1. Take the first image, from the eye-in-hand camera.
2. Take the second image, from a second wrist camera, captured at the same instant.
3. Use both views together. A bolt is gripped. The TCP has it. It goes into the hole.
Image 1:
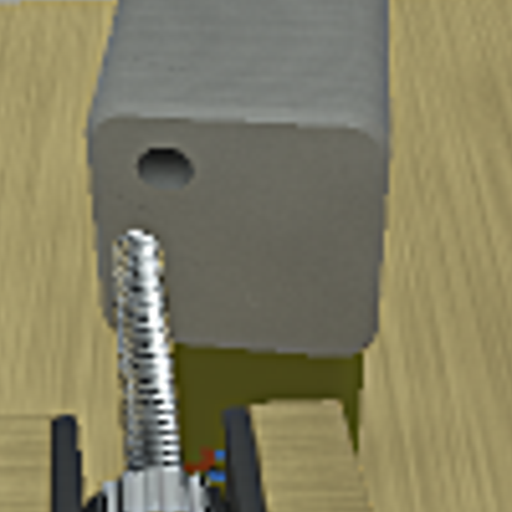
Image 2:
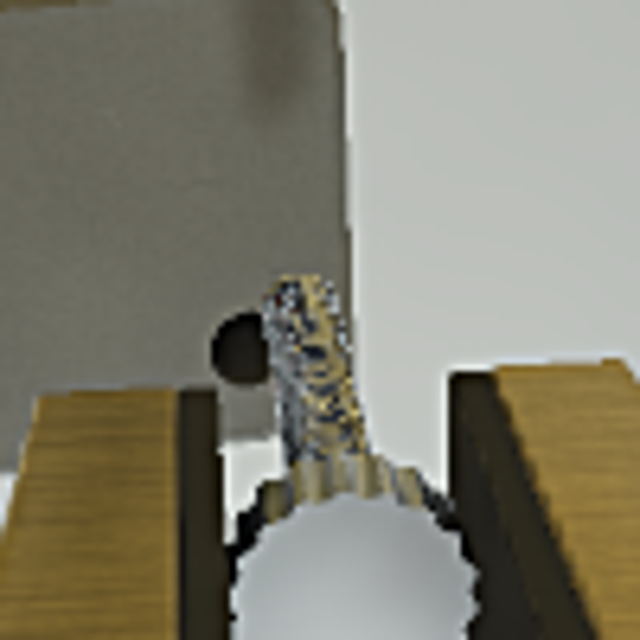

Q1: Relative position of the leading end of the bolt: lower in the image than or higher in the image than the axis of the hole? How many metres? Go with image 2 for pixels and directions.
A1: Higher, 0.0063 m

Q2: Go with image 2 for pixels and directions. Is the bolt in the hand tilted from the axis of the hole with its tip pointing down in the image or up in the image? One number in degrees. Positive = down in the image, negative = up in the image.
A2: -4

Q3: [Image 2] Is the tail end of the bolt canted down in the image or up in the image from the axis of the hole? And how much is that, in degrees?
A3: Down, 4°
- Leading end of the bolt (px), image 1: [136, 250]
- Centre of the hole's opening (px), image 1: [165, 169]
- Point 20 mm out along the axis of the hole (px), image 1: [143, 288]
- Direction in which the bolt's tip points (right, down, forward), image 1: [0.03, -0.54, 0.84]
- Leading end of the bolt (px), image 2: [299, 306]
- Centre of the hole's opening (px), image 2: [248, 349]
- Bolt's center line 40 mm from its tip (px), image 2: [346, 566]
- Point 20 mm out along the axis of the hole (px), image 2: [308, 439]
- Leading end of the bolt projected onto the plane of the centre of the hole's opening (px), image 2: [276, 277]
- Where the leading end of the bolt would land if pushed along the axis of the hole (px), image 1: [144, 205]

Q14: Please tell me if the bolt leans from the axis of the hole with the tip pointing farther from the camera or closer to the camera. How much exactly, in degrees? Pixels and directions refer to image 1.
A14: Farther, 5°

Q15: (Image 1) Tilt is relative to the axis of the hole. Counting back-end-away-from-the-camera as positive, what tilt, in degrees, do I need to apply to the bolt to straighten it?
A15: 5 degrees

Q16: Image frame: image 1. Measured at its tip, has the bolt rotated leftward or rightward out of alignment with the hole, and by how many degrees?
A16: Leftward, 10°

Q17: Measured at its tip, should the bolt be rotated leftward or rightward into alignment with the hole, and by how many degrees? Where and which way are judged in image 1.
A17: Rightward, 10°
